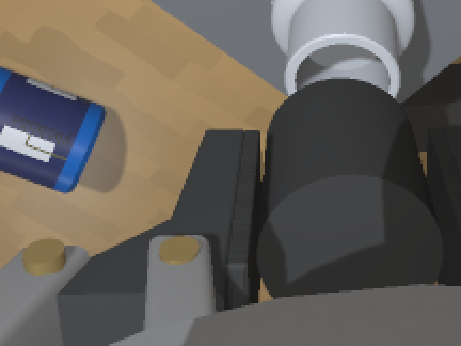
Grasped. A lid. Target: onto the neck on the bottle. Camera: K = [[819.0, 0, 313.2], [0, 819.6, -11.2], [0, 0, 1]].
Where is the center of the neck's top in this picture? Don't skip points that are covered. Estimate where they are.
(342, 82)
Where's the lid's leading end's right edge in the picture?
(413, 143)
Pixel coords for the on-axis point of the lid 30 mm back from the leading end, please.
(349, 254)
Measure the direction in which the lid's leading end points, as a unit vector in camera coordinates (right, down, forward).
[-0.02, -0.32, 0.95]
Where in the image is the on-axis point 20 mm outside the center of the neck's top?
(342, 161)
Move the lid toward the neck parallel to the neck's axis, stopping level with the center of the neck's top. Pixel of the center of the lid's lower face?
(340, 107)
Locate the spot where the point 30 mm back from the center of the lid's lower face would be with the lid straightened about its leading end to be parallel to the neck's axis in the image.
(338, 291)
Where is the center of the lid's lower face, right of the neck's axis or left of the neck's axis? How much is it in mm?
left, 0.4 mm
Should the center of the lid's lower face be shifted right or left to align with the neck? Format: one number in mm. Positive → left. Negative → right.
-0.4
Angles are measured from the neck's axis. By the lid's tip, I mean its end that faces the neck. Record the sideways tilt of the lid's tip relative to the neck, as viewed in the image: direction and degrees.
Left, 3°
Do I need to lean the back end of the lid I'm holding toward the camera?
No.
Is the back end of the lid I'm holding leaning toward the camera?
Yes.
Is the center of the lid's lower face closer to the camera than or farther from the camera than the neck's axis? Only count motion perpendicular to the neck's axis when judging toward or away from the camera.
farther
